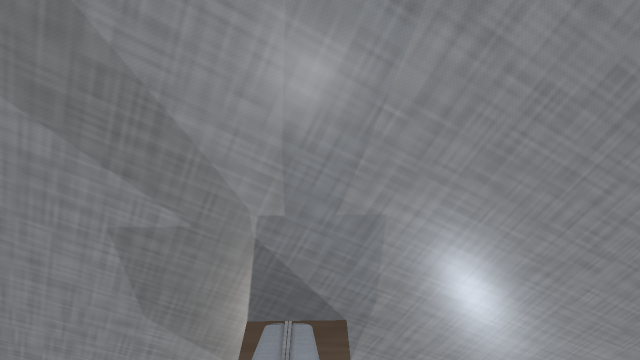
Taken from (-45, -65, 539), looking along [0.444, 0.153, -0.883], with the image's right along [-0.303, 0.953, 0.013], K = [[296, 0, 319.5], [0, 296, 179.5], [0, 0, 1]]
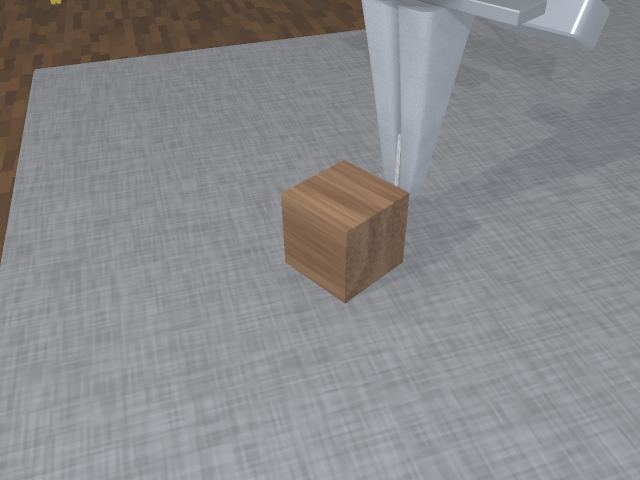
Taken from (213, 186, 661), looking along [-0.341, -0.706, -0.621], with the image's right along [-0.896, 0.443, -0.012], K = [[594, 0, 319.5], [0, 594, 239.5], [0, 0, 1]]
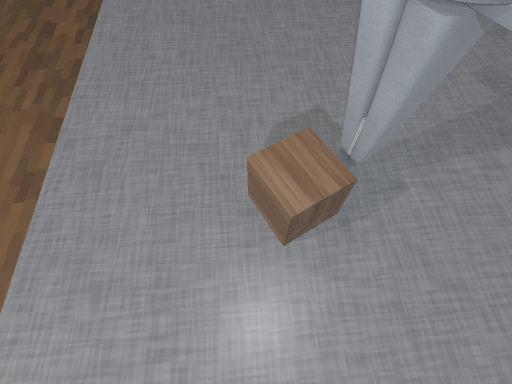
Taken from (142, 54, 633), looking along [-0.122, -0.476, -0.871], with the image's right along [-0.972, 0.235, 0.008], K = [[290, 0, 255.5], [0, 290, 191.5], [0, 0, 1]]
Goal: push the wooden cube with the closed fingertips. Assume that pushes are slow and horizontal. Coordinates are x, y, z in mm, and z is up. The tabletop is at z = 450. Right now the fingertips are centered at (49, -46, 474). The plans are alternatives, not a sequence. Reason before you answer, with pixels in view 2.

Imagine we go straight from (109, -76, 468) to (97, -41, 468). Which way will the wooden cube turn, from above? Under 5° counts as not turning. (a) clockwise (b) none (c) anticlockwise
Center of mass: (344, 229)
Path: (284, 200) to (330, 227)
The line of the push goes through the center of mass.
That leaves almost no lever to turn it.
Answer: b

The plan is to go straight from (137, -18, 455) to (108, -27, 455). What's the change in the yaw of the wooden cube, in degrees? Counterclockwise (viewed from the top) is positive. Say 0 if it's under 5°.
Center of mass: (344, 229)
Path: (280, 295) to (324, 266)
The line of the push goes through the center of mass.
That leaves almost no lever to turn it.
Answer: 0

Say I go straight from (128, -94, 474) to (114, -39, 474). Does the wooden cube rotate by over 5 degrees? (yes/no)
Center of mass: (344, 229)
Path: (241, 184) to (303, 229)
Looking along the push, its line passes 17 mm right of the center of mass.
Pushing on the right turns it counterclockwise.
Answer: yes

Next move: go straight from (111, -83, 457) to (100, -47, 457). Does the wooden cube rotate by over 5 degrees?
Center of mass: (344, 229)
Path: (276, 210) to (321, 238)
The line of the push goes through the center of mass.
That leaves almost no lever to turn it.
Answer: No

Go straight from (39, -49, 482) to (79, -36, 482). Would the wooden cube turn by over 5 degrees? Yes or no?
Center of mass: (344, 229)
Path: (416, 171) to (365, 201)
The line of the push goes through the center of mass.
That leaves almost no lever to turn it.
Answer: No

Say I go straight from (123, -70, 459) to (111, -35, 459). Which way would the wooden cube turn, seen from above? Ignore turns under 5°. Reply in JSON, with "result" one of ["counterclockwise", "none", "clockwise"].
Center of mass: (344, 229)
Path: (267, 224) to (311, 253)
Looking along the push, its line passes 15 mm right of the center of mass.
Pushing on the right turns it counterclockwise.
Answer: {"result": "counterclockwise"}
